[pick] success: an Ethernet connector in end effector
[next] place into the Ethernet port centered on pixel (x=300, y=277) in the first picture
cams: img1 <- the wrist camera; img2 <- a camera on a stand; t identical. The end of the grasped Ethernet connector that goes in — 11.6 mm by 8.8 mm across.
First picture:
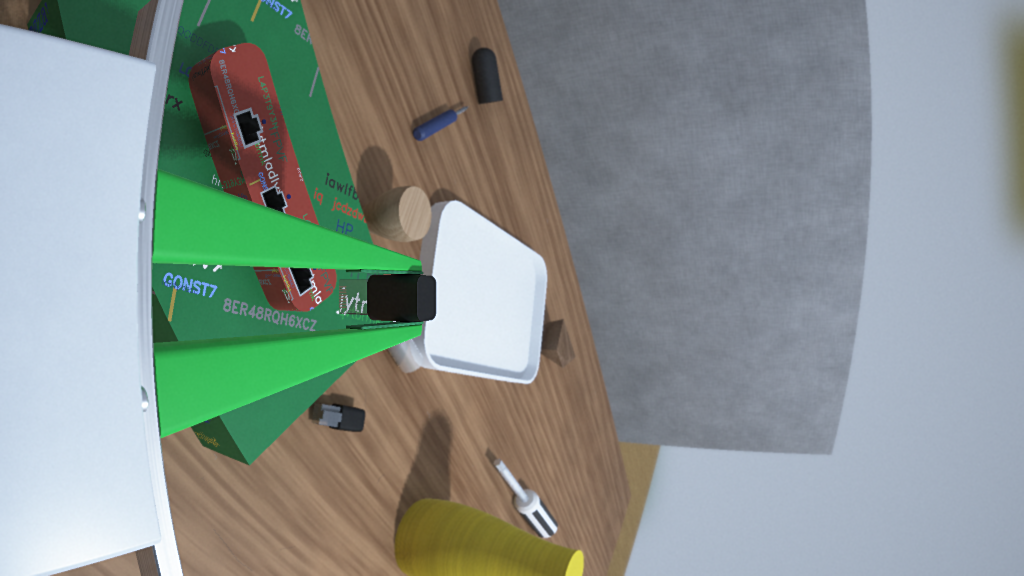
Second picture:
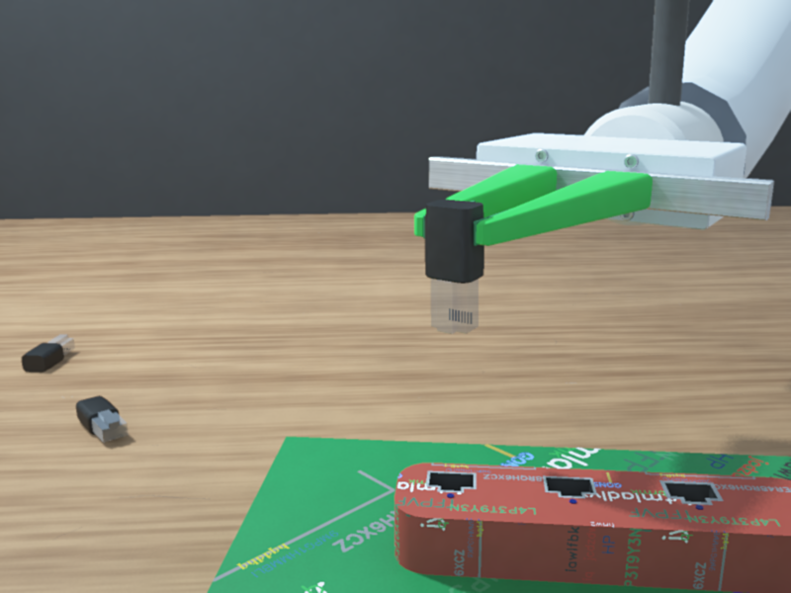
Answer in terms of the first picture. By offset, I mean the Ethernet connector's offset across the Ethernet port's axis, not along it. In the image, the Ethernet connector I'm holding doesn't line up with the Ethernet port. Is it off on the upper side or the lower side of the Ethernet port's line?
lower
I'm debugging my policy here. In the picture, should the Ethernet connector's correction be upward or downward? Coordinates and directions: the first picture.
Upward
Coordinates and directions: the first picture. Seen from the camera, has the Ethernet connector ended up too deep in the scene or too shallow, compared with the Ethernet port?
Too shallow
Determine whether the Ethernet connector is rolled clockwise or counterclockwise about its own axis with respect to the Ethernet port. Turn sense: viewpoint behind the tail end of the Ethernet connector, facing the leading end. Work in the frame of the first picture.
Clockwise
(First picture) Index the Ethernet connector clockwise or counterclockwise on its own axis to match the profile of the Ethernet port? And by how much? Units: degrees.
Counterclockwise, 28.5°
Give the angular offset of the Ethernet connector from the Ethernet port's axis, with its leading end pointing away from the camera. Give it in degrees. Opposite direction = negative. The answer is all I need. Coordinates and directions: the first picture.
-1.3
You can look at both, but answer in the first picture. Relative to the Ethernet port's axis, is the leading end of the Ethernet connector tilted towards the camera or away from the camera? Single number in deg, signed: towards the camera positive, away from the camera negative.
1.3
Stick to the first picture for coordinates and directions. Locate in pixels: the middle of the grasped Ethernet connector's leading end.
[344, 296]
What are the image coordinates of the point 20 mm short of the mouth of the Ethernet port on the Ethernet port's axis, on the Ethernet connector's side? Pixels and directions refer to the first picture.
[333, 276]
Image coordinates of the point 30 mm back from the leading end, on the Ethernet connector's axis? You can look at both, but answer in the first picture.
[413, 298]
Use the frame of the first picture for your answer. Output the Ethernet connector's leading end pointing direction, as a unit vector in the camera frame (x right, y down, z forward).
[-0.90, -0.01, 0.44]
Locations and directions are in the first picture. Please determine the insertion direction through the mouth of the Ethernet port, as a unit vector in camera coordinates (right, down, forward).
[-0.89, 0.00, 0.46]
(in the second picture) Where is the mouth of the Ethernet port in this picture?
[451, 479]
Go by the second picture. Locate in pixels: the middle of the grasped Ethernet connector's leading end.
[454, 327]
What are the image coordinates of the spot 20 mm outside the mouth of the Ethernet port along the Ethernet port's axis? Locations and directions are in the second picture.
[452, 414]
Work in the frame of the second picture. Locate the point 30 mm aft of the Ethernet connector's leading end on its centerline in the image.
[454, 223]
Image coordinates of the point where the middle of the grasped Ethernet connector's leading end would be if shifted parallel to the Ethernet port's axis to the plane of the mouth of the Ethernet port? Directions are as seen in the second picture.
[452, 453]
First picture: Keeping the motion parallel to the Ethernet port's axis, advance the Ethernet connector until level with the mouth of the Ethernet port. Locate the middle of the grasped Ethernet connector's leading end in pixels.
[275, 295]
